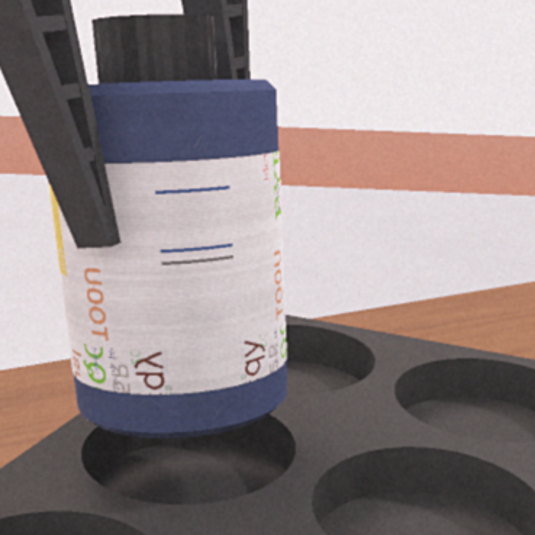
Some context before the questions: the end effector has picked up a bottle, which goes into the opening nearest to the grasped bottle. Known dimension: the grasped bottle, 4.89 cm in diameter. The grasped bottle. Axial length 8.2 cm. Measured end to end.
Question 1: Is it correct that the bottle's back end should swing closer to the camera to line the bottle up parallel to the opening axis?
yes

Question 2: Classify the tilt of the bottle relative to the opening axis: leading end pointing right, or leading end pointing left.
right
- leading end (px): (184,402)
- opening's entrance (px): (189,445)
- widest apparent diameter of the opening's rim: 215 px
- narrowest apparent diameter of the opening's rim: 106 px
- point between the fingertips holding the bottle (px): (175,215)
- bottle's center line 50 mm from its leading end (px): (166,183)
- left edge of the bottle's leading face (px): (88,409)
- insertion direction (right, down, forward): [-0.03, 0.88, 0.48]
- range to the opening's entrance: 21.2 cm
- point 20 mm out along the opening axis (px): (187,370)
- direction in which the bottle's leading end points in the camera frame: [0.03, 0.93, 0.36]

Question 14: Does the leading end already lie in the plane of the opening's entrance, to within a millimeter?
no
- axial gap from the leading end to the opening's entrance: 0.0115 m
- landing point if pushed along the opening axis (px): (186,445)
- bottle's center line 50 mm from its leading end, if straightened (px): (176,188)
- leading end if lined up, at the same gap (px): (188,403)
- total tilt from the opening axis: 8 deg
